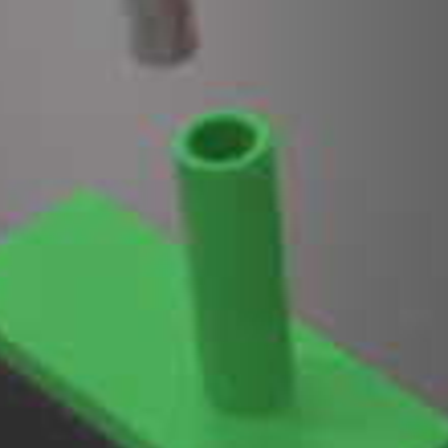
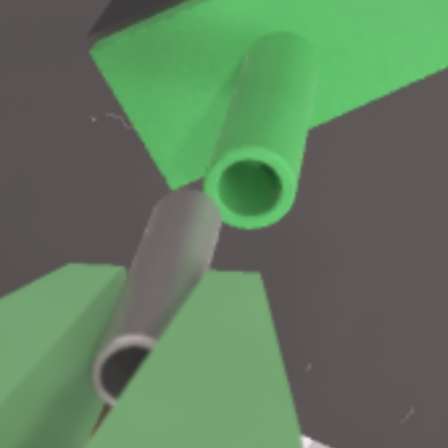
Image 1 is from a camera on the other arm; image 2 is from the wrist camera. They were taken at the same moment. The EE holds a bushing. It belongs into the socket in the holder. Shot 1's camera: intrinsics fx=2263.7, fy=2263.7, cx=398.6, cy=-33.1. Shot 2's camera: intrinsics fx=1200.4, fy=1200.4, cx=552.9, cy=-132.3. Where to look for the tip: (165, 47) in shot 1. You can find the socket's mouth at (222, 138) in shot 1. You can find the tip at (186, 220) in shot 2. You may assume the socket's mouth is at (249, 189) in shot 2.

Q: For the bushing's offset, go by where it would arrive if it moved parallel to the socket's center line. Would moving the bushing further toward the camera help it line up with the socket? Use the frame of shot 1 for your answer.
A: No
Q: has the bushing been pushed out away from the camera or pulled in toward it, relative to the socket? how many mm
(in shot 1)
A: pulled in toward the camera, 5 mm
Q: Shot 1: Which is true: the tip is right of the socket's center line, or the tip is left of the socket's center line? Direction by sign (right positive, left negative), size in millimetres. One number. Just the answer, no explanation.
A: -5
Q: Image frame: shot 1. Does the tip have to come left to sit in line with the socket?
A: no
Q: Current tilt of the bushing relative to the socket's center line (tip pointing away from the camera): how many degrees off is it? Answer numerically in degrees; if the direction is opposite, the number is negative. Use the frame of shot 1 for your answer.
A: 0
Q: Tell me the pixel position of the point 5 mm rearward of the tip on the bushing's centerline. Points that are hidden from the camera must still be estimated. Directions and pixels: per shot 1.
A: (158, 7)
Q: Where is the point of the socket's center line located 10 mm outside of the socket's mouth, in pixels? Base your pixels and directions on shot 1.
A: (214, 65)
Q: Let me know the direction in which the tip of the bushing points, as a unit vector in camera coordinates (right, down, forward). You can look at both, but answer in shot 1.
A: [0.08, 0.83, 0.55]
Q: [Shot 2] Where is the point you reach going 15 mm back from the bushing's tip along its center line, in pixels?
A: (159, 299)
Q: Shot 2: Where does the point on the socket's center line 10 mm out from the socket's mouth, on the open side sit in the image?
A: (237, 234)
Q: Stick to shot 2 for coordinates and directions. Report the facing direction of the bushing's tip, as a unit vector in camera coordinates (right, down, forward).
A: [-0.13, -0.21, 0.97]
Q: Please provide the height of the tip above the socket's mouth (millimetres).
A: 17
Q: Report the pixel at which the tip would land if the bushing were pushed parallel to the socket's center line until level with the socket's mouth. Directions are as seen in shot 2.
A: (212, 145)
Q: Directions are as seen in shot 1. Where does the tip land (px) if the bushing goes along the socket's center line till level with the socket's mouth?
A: (180, 174)
